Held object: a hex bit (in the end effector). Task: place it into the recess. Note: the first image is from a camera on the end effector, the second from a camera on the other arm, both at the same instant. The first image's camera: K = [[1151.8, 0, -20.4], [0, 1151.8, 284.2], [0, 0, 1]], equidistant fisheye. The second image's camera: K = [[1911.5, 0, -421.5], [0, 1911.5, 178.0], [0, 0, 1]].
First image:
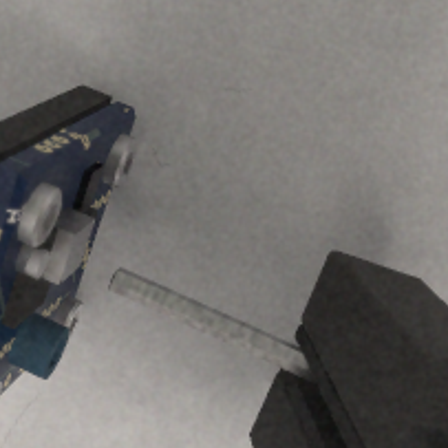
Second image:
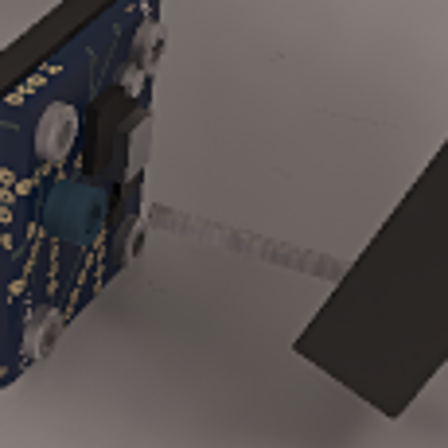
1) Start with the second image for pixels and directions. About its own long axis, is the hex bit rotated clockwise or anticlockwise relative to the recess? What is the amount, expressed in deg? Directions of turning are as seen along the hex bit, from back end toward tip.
Unclear from this view: probably between 21° clockwise and 13° anticlockwise. A closer look or another angle would help.
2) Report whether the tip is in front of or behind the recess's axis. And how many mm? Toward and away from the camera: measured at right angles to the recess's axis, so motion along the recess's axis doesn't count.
Behind, 10.6 mm
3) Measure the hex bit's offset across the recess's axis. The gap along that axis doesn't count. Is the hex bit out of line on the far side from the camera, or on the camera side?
On the far side from the camera, 10.6 mm.
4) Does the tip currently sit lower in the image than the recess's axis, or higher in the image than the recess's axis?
Higher
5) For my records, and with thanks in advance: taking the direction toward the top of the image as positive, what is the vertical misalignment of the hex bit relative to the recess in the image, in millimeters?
+2.5 mm
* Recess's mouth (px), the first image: (56, 353)
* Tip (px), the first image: (113, 278)
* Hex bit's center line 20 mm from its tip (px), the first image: (270, 348)
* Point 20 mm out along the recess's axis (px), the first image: (210, 425)
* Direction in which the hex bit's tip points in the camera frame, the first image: [-0.87, -0.40, 0.28]
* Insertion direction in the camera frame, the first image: [-0.87, -0.40, 0.28]
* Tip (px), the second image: (152, 214)
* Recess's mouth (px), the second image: (93, 218)
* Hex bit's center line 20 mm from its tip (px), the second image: (322, 266)
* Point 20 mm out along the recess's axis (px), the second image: (267, 272)
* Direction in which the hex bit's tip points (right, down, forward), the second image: [-0.78, -0.28, 0.57]
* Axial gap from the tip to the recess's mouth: 2.6 mm
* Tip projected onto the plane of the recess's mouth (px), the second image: (130, 207)
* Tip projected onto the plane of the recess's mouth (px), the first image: (93, 269)
